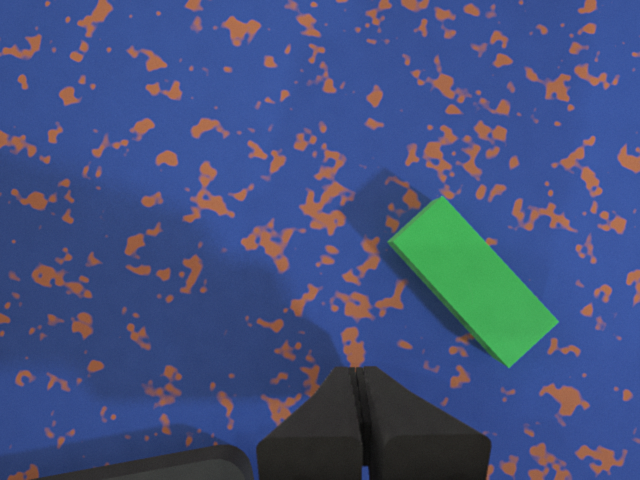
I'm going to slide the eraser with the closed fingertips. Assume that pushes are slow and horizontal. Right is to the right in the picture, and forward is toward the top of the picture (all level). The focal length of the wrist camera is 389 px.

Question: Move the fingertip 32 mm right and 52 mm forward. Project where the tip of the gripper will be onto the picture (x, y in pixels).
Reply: (449, 231)

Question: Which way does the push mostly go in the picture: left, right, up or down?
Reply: up

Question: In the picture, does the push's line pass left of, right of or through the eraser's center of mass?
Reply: Left of it

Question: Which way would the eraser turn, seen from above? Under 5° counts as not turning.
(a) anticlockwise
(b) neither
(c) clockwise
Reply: c

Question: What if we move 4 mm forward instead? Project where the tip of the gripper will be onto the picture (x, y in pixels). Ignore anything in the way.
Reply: (355, 374)

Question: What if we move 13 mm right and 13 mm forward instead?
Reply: (395, 347)
